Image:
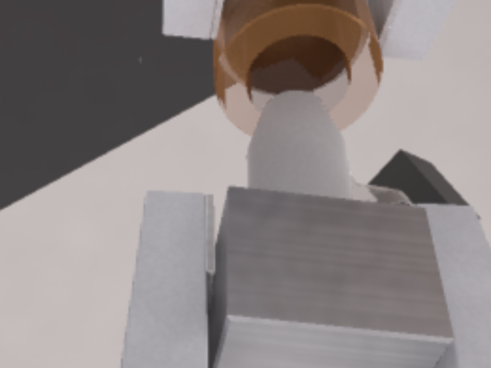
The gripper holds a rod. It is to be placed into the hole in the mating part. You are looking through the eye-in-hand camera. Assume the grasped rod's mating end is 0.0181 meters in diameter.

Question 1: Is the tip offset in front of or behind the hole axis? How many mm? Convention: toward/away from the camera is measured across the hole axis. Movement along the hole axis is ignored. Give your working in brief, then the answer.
Tip at (293, 116), hole at (298, 81)
Gap along the axis ≈ 2.4 mm
Pushed straight in, it lands at (292, 109)
Its miss has a component of 26.3 px away from the viewer
Scale that way ≈ 4.22 px/mm
Offset = 26.3 / 4.22 = 6.2 mm
Answer: 6.2 mm behind
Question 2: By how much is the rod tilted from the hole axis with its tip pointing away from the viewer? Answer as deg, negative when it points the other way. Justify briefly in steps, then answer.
Tip at (293, 116)
50 mm back along its center line: (309, 327)
If it were straight, that would be at (321, 324)
The difference has a component of 1.4 px away from the viewer
At about 3.89 px/mm, that's 1.4 / 3.89 = 0.4 mm
Its rear end leans asin(0.4 / 50) = 0° that way
Answer: 0
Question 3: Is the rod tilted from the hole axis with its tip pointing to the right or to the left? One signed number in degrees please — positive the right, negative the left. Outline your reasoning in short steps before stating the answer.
Tip at (293, 116)
50 mm back along its center line: (309, 327)
If it were straight, that would be at (321, 324)
The difference has a component of 12.5 px to the left
At about 6.7 px/mm, that's 12.5 / 6.7 = 1.9 mm
Its rear end leans asin(1.9 / 50) = 2° that way, so its tip points to the right
Answer: 2
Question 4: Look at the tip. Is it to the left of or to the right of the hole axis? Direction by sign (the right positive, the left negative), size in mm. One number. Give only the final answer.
-1.8
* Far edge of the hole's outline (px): (303, 122)
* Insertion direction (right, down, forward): [0.01, -0.76, 0.65]
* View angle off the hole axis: 36 degrees
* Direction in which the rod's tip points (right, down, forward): [0.05, -0.77, 0.64]
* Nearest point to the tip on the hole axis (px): (299, 88)
